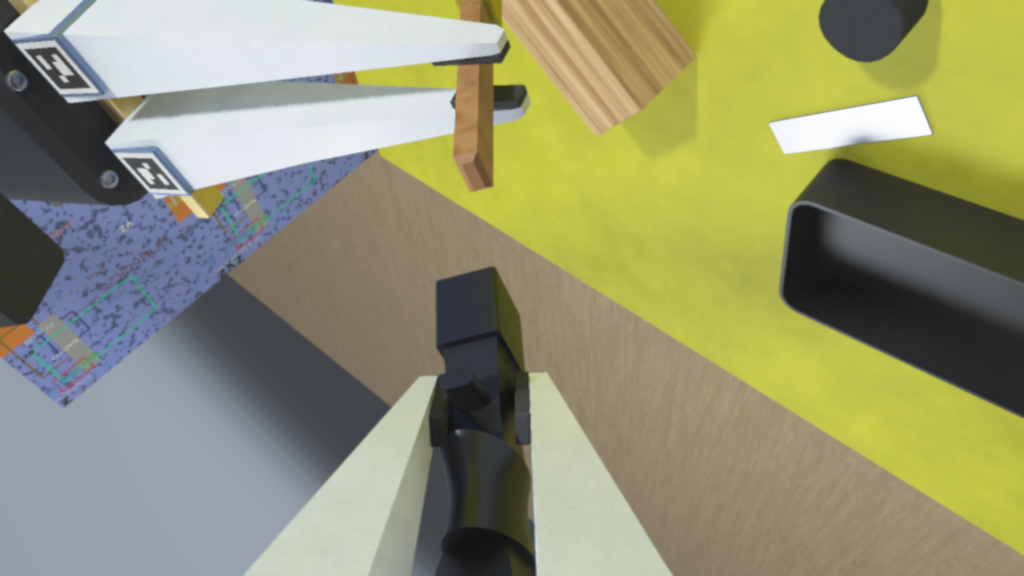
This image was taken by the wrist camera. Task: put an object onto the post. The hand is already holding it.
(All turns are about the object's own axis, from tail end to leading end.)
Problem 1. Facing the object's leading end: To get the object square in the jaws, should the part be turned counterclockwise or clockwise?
Counterclockwise
